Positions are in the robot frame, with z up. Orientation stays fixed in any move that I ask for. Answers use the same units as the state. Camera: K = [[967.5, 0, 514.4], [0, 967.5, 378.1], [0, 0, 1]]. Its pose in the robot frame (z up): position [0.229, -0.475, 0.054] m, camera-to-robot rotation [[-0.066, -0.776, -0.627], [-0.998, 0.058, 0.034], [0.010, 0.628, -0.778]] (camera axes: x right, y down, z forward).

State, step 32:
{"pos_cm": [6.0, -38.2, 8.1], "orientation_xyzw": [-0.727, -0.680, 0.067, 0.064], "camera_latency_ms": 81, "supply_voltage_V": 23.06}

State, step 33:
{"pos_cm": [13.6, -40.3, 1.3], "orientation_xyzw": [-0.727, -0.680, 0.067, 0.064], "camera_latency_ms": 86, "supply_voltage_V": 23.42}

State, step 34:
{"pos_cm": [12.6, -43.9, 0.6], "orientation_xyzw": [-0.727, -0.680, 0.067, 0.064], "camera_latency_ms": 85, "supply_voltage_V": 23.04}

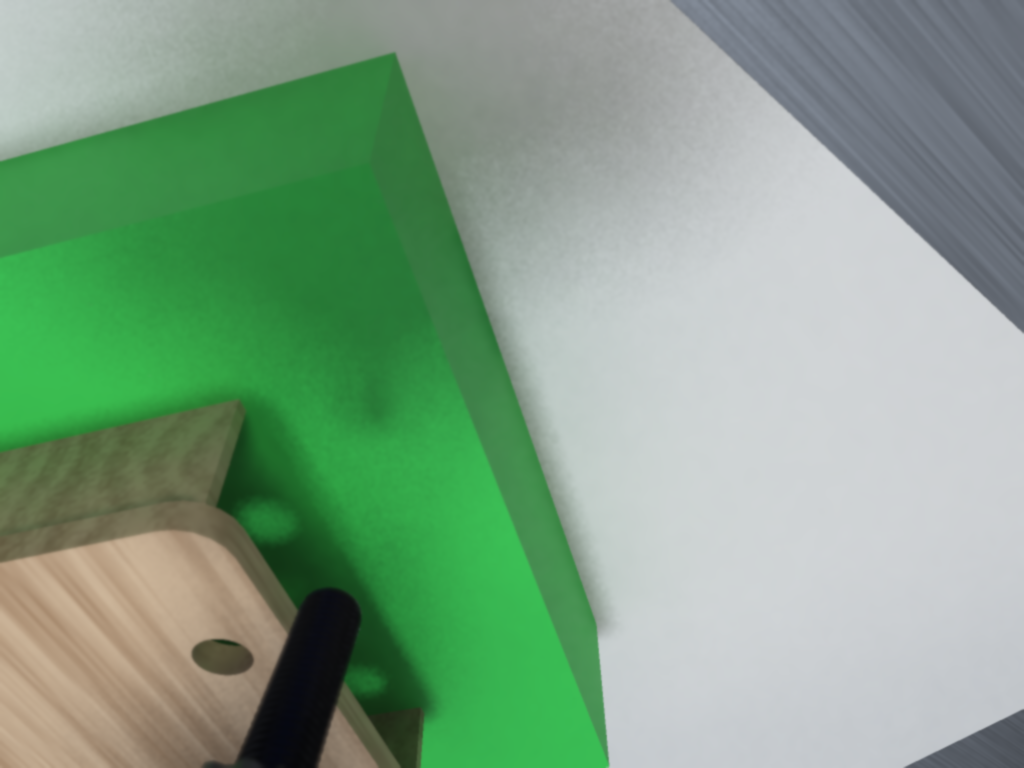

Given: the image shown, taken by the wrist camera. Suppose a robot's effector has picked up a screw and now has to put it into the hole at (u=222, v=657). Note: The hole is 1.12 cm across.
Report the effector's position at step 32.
[6.0, -38.2, 8.1]
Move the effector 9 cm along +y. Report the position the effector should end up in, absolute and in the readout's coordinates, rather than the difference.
[12.6, -34.9, 0.6]
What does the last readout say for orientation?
[-0.727, -0.680, 0.067, 0.064]
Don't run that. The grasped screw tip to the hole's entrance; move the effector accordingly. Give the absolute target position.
[10.0, -41.2, -0.6]
